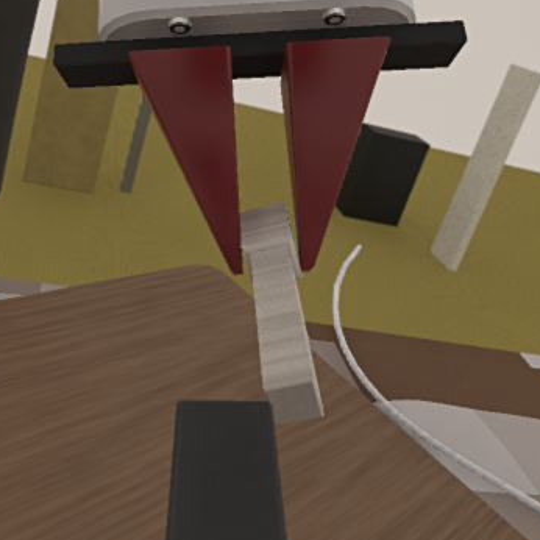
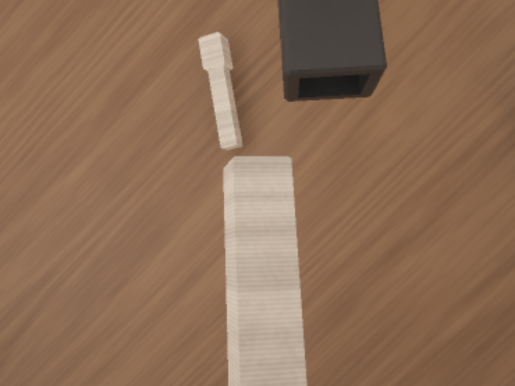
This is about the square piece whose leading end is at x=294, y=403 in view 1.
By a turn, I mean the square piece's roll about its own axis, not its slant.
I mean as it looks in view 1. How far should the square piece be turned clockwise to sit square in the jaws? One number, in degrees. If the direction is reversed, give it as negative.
+12
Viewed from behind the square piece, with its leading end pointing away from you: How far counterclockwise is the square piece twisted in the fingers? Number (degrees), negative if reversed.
-12
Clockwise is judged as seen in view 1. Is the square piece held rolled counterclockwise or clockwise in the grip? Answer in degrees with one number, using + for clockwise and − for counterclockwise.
-12
